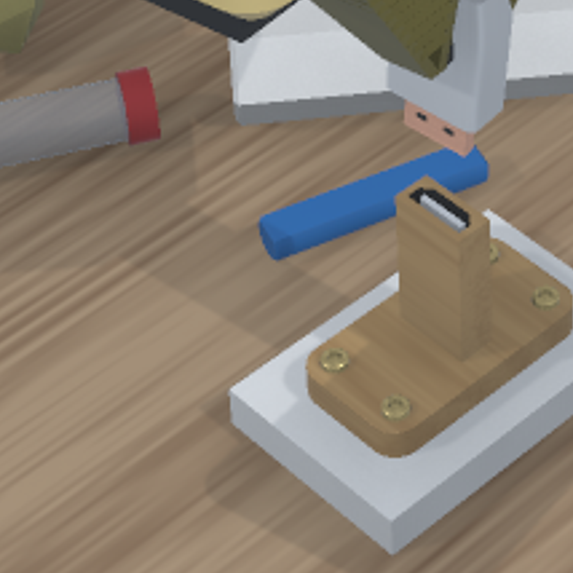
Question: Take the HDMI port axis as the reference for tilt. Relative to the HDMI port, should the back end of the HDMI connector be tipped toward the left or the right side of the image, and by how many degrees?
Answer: Toward the left side, 5 degrees

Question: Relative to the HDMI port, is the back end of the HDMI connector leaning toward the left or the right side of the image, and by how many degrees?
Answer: Toward the right side, 5 degrees

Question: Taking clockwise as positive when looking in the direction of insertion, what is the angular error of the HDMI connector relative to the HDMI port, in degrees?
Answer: -10°

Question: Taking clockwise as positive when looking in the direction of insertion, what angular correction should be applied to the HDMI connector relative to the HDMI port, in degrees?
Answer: 10°

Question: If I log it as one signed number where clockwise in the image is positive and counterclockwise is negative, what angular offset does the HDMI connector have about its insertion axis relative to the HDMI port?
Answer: -10°
